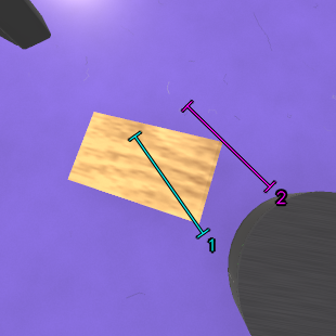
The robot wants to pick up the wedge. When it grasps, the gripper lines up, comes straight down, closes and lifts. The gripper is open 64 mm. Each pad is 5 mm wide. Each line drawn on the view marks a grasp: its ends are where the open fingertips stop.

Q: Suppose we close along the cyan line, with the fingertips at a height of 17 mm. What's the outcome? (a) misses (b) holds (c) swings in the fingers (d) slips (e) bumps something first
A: d
